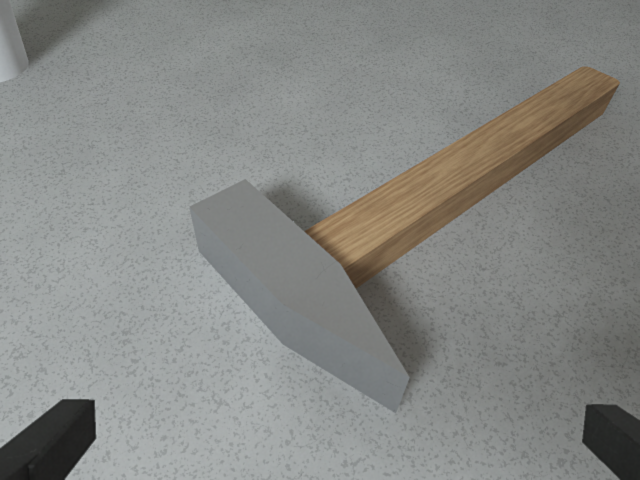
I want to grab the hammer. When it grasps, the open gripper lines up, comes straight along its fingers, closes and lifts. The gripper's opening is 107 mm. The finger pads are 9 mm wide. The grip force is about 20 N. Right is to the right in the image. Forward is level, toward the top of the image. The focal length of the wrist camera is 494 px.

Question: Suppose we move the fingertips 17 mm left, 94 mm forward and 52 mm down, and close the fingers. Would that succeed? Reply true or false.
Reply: false
